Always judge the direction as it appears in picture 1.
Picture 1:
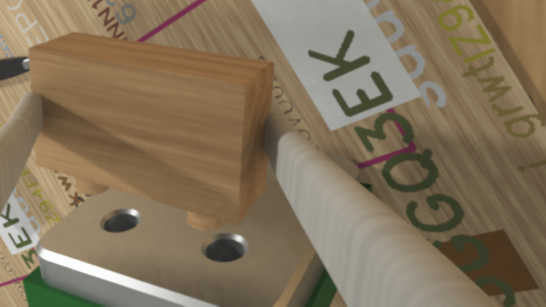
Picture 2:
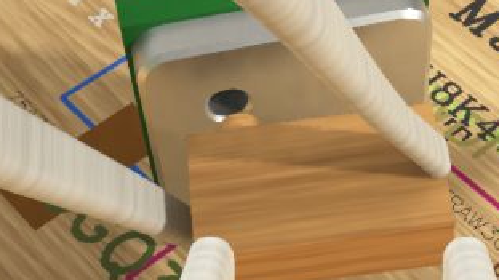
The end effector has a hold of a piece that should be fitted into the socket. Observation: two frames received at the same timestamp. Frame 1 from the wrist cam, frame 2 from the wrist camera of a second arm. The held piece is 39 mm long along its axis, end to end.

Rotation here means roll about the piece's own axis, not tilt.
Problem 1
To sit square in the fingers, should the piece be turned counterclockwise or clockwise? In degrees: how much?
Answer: counterclockwise, 30°
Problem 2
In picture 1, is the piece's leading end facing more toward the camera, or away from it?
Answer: away
